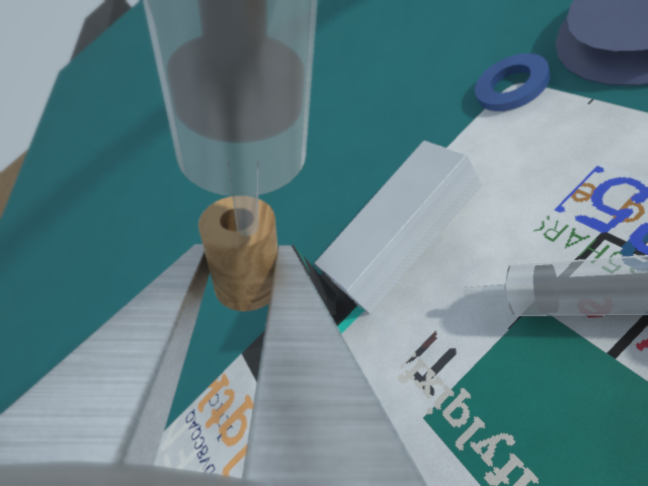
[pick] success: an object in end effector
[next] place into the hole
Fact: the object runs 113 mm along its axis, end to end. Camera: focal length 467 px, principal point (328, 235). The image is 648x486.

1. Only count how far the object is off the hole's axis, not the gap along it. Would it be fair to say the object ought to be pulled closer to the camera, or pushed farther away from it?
pushed
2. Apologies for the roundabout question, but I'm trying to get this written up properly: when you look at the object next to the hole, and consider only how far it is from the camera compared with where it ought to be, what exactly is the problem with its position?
It's too close to the camera
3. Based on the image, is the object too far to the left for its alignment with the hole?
No
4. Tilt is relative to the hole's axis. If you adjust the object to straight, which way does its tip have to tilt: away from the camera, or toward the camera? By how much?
Toward the camera, 7 degrees
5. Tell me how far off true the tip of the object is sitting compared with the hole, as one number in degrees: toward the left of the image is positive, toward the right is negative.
3°
